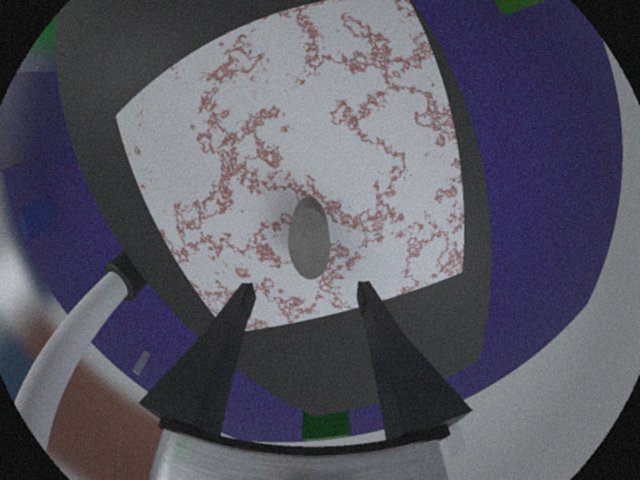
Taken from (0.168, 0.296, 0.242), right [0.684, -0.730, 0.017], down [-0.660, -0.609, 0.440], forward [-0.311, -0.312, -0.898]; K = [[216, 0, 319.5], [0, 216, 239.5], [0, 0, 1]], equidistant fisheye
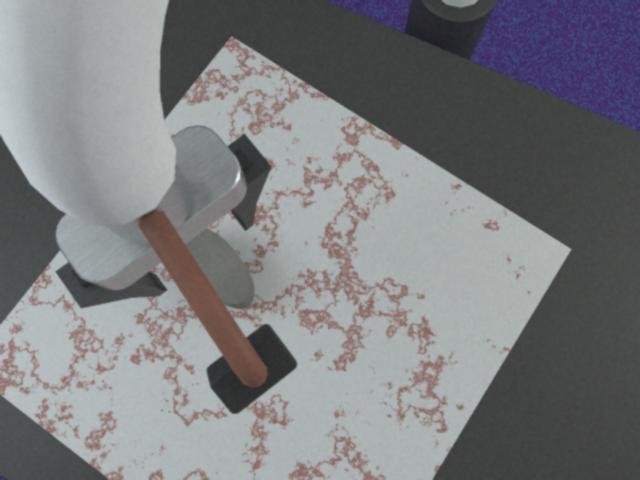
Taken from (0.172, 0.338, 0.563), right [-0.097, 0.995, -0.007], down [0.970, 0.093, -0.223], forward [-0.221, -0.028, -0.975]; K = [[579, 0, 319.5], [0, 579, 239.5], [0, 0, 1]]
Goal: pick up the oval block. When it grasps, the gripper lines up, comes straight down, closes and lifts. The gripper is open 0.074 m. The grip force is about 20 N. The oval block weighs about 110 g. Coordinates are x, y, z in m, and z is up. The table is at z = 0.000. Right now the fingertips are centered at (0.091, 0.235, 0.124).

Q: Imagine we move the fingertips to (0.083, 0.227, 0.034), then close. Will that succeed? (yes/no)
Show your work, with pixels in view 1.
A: Open fingertips: (275, 246) and (342, 244)
Their height above the table: 0.034 m
Way in: clear.
The fingers overlap it by 0.007 m from their tips.
Width at the pads: 0.044 m
Once gripped, the pads press on it head-on.
Weight: about 110 g
Center of mass: (309, 238), 0.002 m horizontally from the middle of where it's gripped
The pads can hold that.
Answer: yes

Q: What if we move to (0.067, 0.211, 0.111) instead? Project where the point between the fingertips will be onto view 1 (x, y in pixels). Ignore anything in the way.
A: (308, 310)

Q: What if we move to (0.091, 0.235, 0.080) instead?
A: (307, 258)
